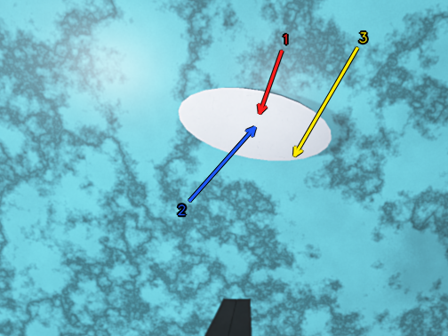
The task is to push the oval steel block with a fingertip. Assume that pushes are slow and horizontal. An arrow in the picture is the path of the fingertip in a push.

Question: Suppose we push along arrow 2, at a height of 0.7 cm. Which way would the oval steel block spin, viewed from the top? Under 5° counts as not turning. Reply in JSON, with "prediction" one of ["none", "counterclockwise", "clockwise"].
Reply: {"prediction": "none"}
